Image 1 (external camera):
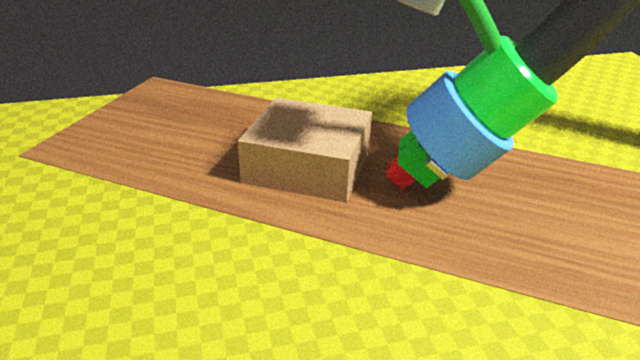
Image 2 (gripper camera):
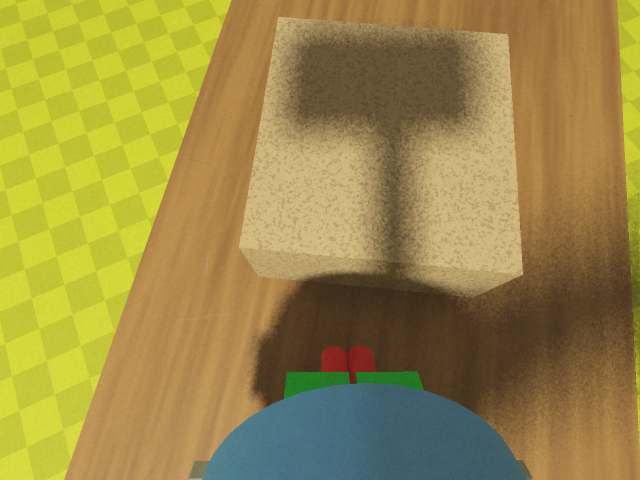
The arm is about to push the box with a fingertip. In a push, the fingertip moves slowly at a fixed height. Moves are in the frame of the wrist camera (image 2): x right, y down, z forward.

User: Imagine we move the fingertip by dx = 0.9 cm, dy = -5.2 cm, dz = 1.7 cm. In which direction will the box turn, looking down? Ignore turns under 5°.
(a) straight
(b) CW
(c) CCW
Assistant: a
